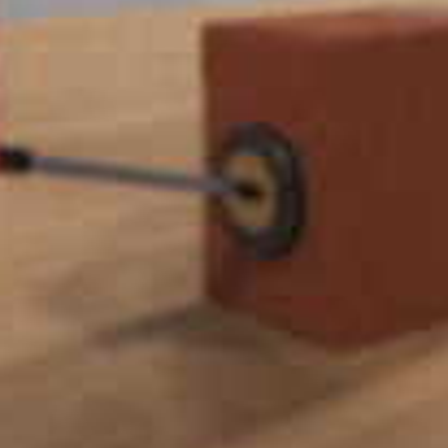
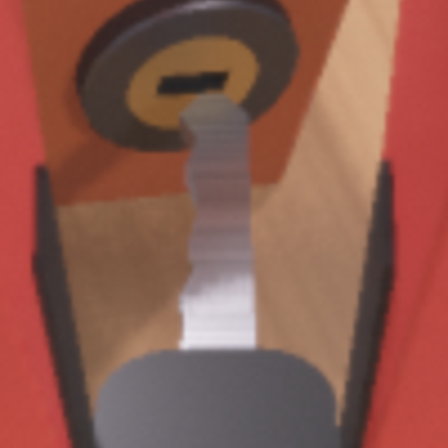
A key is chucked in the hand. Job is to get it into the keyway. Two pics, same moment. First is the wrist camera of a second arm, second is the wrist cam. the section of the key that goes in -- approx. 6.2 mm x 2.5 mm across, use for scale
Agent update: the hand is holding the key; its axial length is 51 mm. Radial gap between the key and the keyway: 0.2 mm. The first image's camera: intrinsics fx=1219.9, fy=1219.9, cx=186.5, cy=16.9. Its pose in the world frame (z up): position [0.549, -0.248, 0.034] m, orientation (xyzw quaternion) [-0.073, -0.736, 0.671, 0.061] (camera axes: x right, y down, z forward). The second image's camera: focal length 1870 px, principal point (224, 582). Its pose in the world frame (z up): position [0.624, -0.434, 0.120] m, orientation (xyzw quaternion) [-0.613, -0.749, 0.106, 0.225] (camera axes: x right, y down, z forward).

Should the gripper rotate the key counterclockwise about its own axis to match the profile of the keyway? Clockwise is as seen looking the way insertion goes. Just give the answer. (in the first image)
no

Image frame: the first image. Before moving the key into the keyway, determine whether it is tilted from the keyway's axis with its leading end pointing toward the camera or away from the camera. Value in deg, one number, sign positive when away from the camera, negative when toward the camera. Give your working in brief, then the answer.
If it were straight, the key would be seen about 53° from end-on
It's seen about 68° from end-on
Its rear end leans 68 - 53 = 15° away from the camera, so its leading end points toward the camera
Final answer: -15

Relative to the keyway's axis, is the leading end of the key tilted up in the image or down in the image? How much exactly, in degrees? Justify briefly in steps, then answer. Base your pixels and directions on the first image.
Leading end at (235, 189)
30 mm back along its center line: (42, 165)
If it were straight, that would be at (62, 220)
The difference has a component of 58.5 px up in the image
At about 7.17 px/mm, that's 58.5 / 7.17 = 8.2 mm
Its rear end leans asin(8.2 / 30) = 16° that way, so its leading end points down in the image
Final answer: 16 degrees down

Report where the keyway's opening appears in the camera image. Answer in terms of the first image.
(249, 191)

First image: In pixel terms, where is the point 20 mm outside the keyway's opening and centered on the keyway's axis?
(141, 211)

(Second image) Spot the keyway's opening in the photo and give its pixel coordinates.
(192, 83)

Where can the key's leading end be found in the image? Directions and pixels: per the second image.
(212, 104)

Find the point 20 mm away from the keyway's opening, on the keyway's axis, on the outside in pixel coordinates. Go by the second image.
(253, 263)

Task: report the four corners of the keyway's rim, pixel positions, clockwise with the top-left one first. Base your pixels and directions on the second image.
(160, 75), (230, 69), (223, 91), (154, 96)

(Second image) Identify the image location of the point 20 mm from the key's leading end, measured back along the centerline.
(214, 256)

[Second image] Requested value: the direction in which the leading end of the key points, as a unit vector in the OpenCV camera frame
[-0.01, -0.79, 0.61]

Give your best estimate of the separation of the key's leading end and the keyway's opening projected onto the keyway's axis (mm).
3.4

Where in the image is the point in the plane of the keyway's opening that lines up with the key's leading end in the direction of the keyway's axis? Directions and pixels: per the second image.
(202, 74)

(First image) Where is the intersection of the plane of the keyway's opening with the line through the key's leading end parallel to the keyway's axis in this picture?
(252, 185)

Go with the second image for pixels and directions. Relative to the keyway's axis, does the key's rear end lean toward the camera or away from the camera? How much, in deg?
18 degrees toward
